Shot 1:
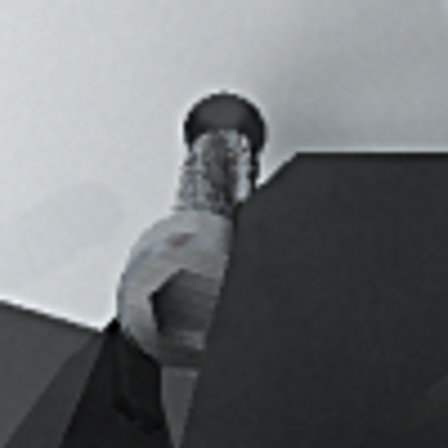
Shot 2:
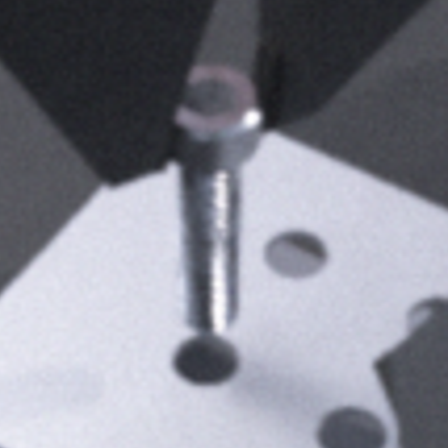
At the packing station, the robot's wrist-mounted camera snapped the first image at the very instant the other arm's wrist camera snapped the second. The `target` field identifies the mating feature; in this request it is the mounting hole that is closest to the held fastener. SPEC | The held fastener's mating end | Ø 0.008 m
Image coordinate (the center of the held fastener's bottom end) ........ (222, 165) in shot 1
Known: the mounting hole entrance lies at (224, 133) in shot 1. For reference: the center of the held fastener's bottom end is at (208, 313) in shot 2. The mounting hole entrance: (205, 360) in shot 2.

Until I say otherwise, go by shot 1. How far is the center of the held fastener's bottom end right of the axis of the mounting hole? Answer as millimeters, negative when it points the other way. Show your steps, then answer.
Tip at (222, 165), mounting hole at (224, 133)
Gap along the axis ≈ 10.8 mm
Pushed straight in, it lands at (228, 137)
Its miss has a component of 4.6 px right
Scale that way ≈ 9.02 px/mm
Offset = 4.6 / 9.02 = 0.5 mm
=> +0.5
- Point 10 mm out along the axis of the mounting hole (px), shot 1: (218, 159)
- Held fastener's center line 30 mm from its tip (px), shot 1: (200, 268)
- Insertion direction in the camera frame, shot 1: [0.12, -0.30, 0.95]
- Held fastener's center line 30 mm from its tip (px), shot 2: (209, 153)
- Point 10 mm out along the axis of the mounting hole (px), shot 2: (206, 313)
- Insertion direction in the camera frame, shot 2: [0.06, 0.57, 0.82]
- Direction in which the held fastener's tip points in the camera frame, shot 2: [0.06, 0.57, 0.82]
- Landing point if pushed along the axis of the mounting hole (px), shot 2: (207, 363)
